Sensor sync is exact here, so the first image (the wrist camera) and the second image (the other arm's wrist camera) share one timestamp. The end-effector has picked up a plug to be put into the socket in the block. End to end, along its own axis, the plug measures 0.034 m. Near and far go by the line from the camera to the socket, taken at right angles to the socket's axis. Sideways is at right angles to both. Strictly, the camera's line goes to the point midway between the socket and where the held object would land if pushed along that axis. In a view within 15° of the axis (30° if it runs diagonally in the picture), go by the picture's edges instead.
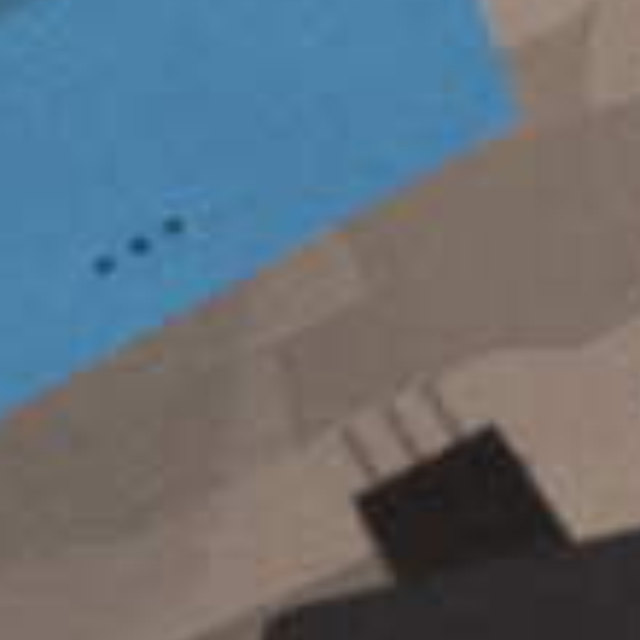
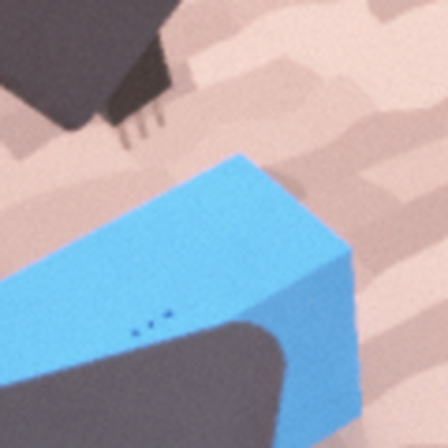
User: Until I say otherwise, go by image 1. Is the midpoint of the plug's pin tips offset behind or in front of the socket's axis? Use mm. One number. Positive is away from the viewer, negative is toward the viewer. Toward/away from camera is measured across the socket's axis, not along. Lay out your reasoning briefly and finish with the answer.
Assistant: Image 1: tip at [387, 410], socket at [139, 248]
Image 2: tip at [144, 136], socket at [151, 323]
Let g be the gap along the axis, d the offset away from image 1's camera, and s the offset downward in image 1
s ≈ -3.1 mm
In image 1 it looks 16.3 mm out along the axis: 0.53 g + 0.85 d + 0.01 s = 16.3
In image 2 it looks 21.5 mm out along the axis: 0.7 g - 0.47 d - 0.53 s = 21.5
Solving: g = 29.1 mm, d = 1.1 mm
Final answer: 1.1
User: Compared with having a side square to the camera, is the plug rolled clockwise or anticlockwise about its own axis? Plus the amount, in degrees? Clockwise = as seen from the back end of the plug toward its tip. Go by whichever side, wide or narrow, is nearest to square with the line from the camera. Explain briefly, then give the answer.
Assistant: Across its tip, its midline runs from [340, 434] to [433, 386]
Square to the camera, that would run from [342, 439] to [431, 380]
So it's rolled about 8° clockwise
Final answer: 8° clockwise
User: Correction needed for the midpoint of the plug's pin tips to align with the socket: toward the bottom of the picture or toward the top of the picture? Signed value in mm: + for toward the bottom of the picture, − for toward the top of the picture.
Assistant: 3.1
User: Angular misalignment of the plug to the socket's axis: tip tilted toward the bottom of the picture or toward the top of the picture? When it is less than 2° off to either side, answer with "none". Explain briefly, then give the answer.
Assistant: Tip at [387, 410]
10 mm back along its center line: [454, 517]
If it were straight, that would be at [473, 489]
The difference has a component of 33.7 px toward the bottom of the picture
At about 19.34 px/mm, that's 33.7 / 19.34 = 1.7 mm
Its back end leans asin(1.7 / 10) = 10° that way, so its tip points toward the top of the picture
Final answer: up
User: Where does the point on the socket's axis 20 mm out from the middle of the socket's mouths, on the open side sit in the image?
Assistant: [269, 374]
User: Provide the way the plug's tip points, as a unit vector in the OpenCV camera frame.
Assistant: [-0.42, -0.37, 0.83]
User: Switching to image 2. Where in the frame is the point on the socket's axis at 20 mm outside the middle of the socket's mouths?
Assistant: [131, 206]
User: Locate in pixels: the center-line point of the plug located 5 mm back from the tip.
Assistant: [136, 109]
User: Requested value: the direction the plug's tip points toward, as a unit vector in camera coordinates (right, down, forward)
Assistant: [0.07, 0.52, 0.85]
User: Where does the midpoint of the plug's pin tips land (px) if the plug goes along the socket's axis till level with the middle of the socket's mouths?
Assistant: [172, 311]
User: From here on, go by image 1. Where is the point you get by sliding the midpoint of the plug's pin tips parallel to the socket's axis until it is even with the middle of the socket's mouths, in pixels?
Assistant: [183, 223]
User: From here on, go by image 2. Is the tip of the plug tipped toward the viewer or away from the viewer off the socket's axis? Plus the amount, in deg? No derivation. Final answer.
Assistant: 9° away
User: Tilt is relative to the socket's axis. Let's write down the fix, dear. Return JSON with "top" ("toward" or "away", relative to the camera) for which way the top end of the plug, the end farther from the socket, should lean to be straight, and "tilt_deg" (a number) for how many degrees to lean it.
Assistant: {"top": "away", "tilt_deg": 9}
